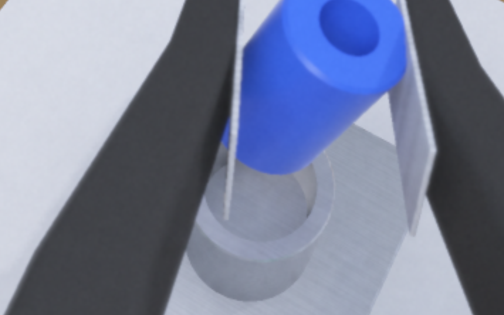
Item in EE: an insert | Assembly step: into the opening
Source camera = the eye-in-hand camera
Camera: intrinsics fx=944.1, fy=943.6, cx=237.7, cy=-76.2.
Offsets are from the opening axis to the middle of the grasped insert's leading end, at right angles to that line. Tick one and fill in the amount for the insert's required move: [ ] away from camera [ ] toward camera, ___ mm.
Toward camera, 0.7 mm
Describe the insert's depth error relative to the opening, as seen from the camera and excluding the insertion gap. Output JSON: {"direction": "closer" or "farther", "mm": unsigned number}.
{"direction": "farther", "mm": 0.7}
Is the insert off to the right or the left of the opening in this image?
The left
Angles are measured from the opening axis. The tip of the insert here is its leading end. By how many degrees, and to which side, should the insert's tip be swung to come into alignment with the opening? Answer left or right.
16 degrees, right
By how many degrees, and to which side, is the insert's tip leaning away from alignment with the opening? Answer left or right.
16 degrees, left
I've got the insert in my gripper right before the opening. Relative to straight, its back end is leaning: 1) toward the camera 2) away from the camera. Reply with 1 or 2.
2
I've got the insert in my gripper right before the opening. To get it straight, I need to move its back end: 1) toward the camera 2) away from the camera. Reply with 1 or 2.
1
